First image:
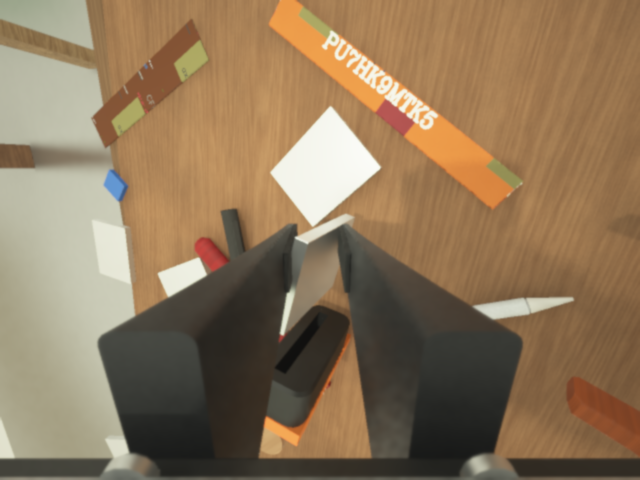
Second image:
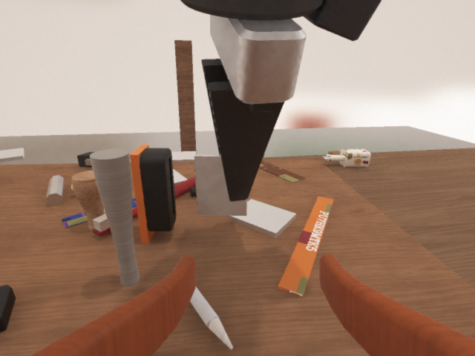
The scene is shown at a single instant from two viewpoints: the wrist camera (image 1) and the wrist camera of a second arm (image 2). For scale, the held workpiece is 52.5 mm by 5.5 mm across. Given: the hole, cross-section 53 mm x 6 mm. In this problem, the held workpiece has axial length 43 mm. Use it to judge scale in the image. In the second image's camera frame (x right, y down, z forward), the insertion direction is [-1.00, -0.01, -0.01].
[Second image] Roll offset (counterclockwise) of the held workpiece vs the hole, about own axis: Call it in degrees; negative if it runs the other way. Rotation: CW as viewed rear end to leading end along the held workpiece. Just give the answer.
-3
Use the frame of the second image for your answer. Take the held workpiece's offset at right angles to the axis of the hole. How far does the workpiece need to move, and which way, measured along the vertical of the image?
2 mm toward the bottom
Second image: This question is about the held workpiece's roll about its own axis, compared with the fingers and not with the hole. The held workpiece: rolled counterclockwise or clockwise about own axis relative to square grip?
clockwise
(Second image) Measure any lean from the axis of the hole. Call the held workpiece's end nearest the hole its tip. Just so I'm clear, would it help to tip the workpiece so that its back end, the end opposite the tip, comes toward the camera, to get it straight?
No
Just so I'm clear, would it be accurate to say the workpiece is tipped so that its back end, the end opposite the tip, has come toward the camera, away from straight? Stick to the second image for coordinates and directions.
Yes
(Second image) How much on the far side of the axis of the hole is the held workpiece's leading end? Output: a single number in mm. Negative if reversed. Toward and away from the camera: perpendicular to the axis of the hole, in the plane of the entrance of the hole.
2
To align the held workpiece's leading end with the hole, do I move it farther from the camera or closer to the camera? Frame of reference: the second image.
closer
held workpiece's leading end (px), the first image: (307, 304)
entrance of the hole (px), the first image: (305, 337)
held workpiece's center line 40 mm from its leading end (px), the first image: (328, 231)
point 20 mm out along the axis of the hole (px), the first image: (312, 305)
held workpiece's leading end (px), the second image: (196, 185)
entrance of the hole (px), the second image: (172, 187)
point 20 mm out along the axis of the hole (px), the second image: (195, 188)
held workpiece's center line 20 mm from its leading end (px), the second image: (219, 185)
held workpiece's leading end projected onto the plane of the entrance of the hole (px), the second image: (172, 185)
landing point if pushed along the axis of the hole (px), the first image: (300, 337)
